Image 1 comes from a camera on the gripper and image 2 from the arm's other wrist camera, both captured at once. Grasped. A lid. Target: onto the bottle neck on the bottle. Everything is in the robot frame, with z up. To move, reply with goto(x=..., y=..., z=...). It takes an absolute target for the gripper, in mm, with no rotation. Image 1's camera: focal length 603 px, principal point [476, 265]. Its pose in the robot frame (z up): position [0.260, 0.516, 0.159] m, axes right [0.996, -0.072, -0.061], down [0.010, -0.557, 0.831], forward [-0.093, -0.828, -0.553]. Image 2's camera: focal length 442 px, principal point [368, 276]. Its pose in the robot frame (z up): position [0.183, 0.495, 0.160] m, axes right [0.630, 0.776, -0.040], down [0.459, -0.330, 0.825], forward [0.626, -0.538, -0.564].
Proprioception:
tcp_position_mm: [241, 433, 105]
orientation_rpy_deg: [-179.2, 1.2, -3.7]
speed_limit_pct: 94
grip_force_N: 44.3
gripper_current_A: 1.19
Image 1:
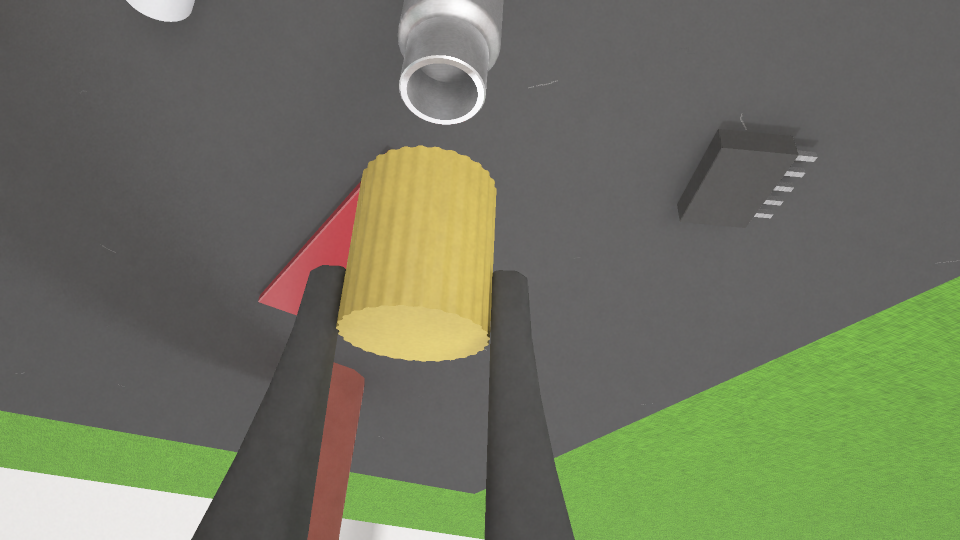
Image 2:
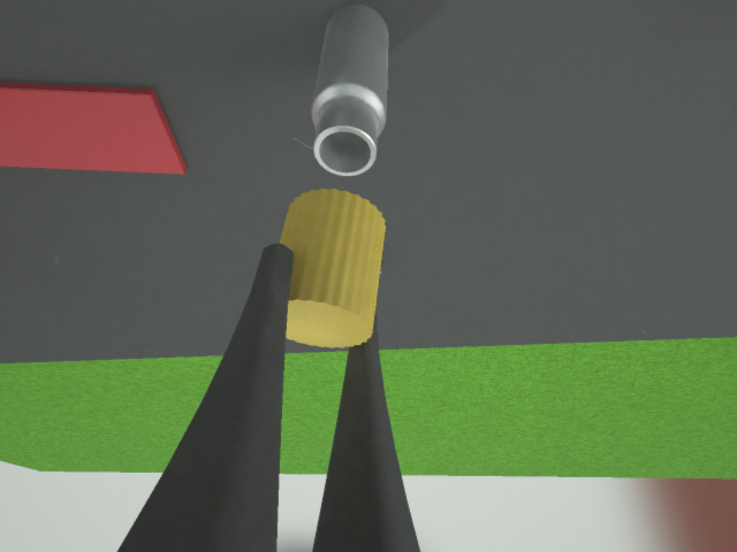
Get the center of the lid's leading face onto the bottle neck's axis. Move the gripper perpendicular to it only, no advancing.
goto(x=241, y=433, z=105)

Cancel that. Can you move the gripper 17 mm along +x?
goto(x=258, y=433, z=105)

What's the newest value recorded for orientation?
[-179.2, 1.2, -3.7]
